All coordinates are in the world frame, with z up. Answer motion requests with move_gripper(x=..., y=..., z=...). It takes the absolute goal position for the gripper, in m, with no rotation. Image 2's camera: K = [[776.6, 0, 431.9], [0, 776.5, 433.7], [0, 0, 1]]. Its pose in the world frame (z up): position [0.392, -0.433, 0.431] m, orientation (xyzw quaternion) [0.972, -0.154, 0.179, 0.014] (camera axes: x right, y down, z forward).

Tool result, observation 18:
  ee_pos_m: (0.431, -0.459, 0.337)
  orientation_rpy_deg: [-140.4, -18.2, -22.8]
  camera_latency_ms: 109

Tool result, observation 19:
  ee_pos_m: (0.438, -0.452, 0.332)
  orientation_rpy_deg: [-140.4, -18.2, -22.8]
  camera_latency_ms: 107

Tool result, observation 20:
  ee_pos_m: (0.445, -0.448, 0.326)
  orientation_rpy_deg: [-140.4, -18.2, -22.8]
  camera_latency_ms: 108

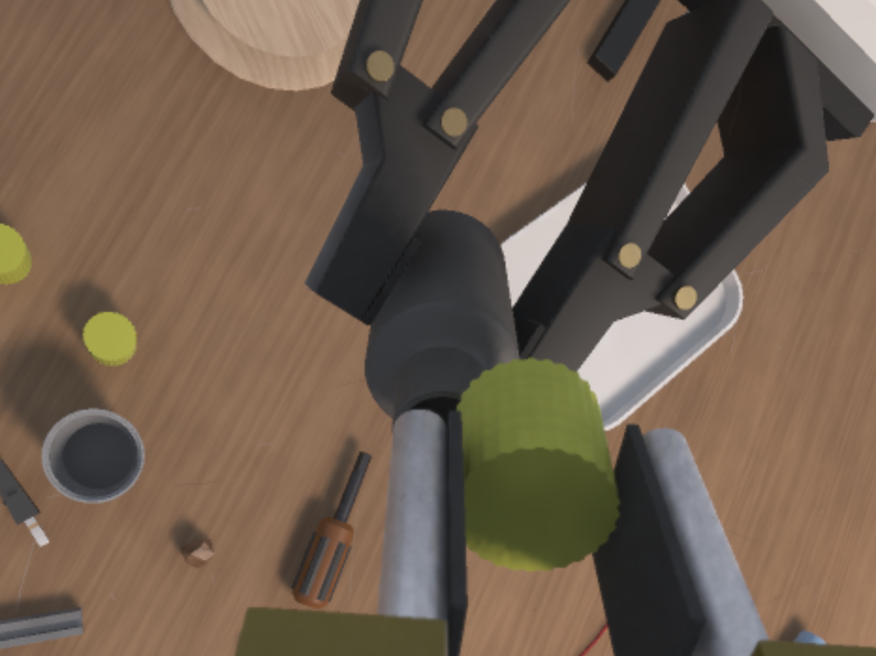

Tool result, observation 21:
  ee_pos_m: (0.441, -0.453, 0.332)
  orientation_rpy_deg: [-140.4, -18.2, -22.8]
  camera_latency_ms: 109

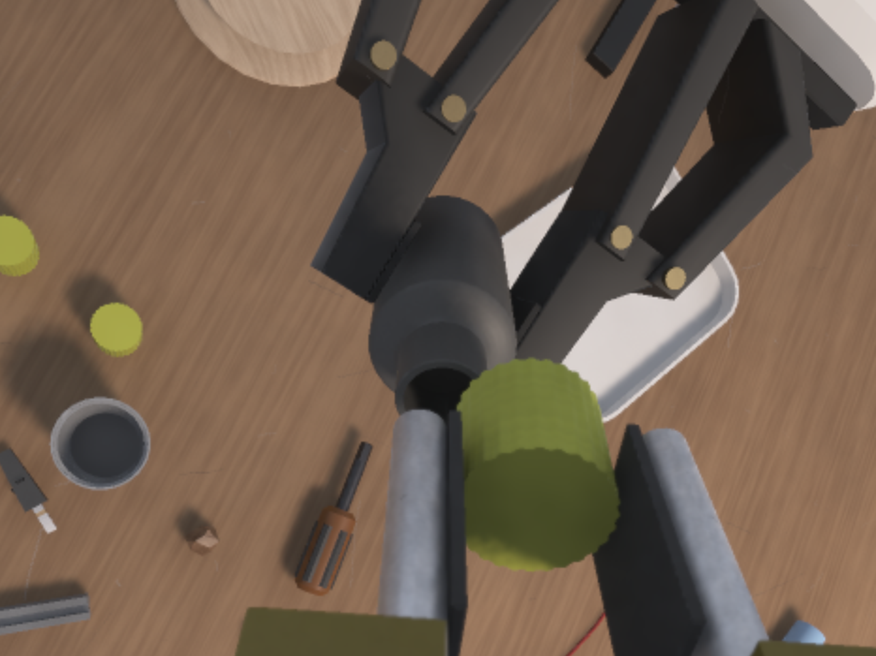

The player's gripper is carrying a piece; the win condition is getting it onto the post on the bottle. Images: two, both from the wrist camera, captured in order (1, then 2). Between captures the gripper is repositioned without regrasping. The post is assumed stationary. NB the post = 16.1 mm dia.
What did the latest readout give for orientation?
[-140.4, -18.2, -22.8]
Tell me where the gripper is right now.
(0.441, -0.453, 0.332)
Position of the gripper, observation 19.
(0.438, -0.452, 0.332)
